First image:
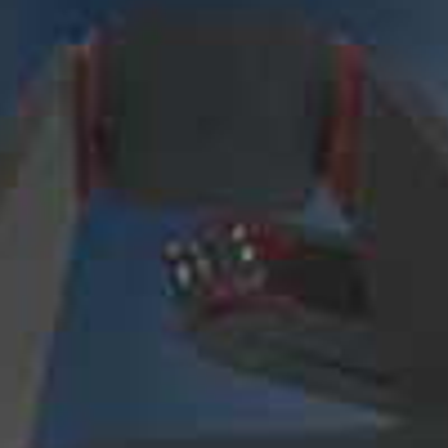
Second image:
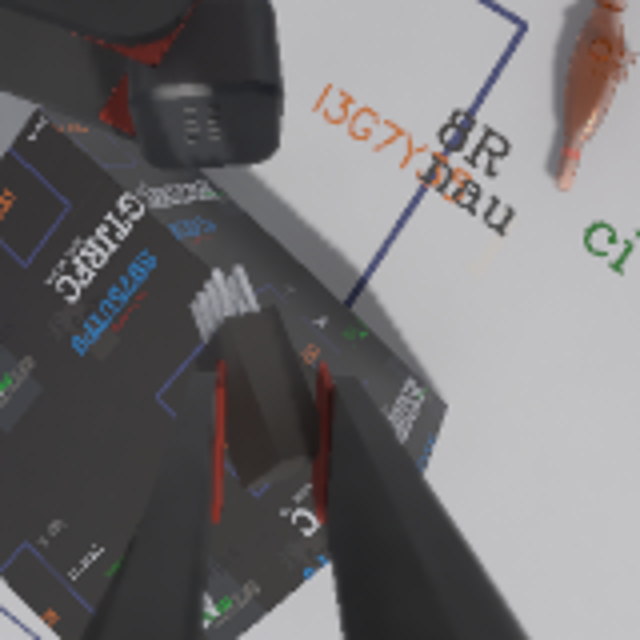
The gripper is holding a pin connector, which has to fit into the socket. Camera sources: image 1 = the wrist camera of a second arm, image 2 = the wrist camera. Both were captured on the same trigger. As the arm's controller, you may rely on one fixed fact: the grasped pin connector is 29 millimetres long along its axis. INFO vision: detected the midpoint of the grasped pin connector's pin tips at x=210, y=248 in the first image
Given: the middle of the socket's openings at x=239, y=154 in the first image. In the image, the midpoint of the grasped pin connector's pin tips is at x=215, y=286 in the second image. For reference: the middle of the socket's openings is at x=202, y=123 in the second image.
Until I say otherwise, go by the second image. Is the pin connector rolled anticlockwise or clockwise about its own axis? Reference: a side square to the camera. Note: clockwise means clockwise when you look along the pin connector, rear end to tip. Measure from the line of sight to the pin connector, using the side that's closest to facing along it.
clockwise
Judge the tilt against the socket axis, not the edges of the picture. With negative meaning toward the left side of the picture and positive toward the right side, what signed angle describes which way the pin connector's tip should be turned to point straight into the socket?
+17°
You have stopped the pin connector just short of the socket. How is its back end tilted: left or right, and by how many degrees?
Right, 17°
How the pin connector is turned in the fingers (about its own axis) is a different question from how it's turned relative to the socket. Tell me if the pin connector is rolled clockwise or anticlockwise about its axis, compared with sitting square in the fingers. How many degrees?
20° clockwise
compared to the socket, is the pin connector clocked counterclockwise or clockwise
clockwise
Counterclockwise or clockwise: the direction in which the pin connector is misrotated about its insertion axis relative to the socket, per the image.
clockwise
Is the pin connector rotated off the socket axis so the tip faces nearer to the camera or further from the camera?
further
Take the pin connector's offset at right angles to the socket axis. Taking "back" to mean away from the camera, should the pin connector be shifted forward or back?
forward
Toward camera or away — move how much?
2.7 mm toward the camera.
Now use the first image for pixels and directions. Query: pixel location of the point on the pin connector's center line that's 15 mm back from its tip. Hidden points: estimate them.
x=213, y=271
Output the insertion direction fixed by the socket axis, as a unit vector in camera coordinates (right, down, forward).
[-0.04, -0.69, -0.73]
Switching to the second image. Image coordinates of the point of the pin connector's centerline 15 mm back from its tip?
x=251, y=379
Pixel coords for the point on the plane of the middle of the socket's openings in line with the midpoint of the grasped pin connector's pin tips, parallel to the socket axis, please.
x=205, y=131
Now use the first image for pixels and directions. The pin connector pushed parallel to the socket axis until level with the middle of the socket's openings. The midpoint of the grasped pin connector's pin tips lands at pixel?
x=219, y=152
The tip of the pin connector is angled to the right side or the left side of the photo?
It is angled to the left side.
